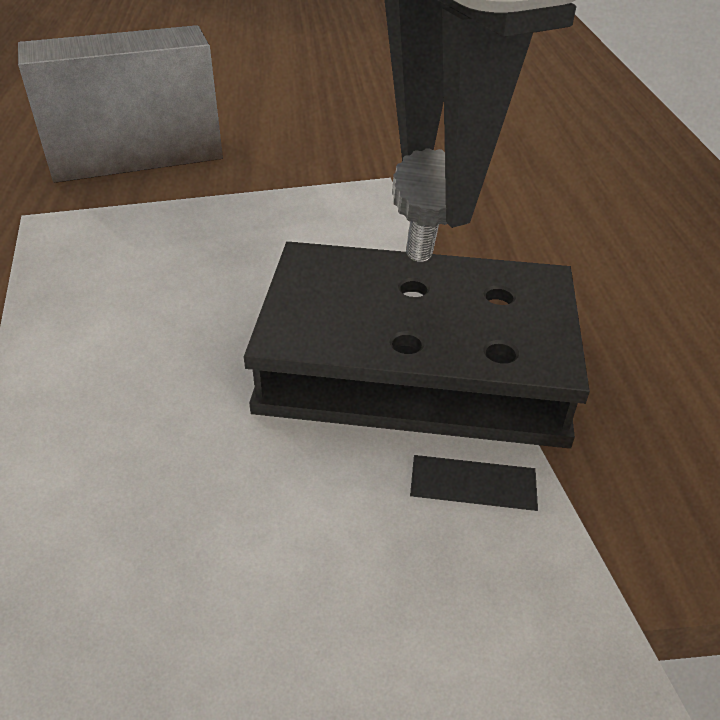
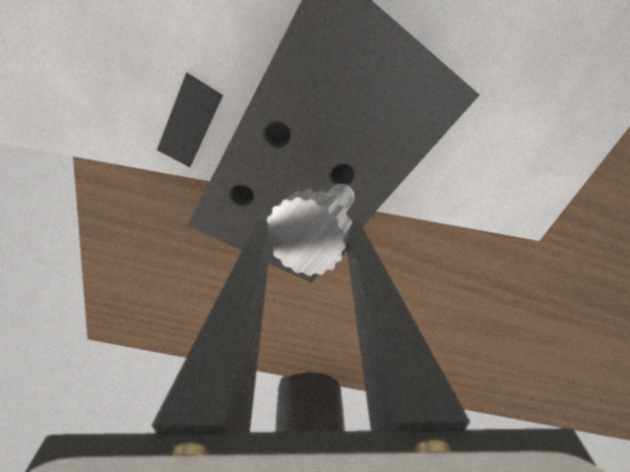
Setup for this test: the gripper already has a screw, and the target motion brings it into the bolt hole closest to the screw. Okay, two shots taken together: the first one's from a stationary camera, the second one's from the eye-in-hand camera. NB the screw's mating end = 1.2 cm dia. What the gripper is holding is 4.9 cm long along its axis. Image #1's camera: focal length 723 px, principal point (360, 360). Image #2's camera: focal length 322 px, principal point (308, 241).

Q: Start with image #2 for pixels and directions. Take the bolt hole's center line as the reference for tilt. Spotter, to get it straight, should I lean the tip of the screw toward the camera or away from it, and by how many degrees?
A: Toward the camera, 15.0°
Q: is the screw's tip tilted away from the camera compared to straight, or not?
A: yes
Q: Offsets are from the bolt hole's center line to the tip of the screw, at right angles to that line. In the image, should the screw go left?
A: No
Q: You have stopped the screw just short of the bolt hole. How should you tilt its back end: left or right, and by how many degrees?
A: Right, 18.0°
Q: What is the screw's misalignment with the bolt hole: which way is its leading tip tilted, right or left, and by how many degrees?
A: Right, 18.0 degrees
